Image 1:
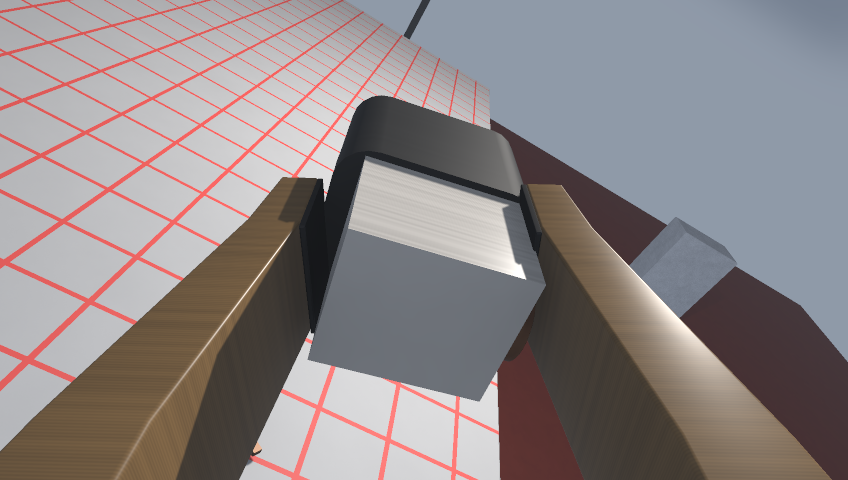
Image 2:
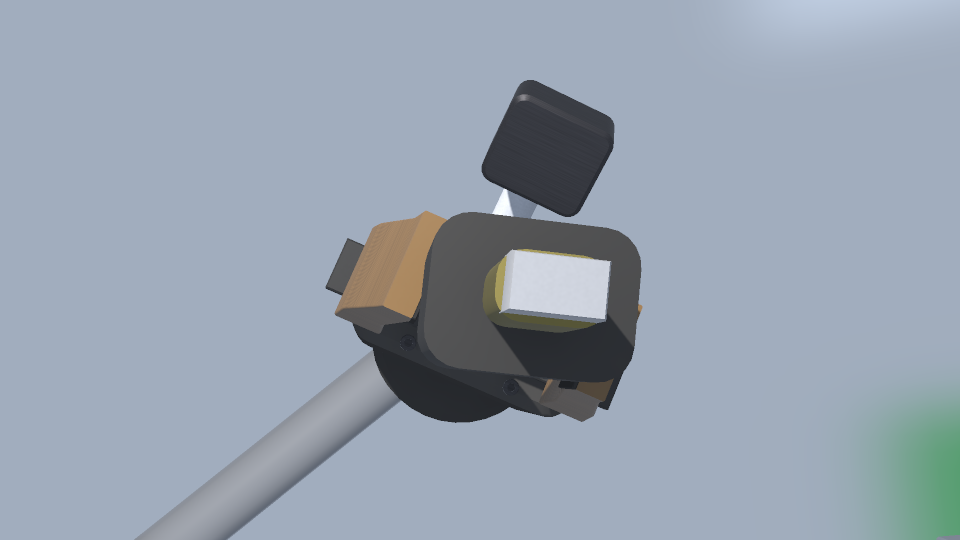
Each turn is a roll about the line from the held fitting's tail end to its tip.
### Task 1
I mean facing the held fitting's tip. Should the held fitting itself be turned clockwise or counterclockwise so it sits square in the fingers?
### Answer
Clockwise

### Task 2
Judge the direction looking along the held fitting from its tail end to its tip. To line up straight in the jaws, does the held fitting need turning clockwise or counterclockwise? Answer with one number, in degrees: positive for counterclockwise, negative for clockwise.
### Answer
+17

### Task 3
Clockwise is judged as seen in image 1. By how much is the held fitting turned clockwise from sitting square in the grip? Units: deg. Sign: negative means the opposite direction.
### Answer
+17

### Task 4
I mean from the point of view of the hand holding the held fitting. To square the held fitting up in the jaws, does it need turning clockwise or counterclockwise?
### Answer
Counterclockwise
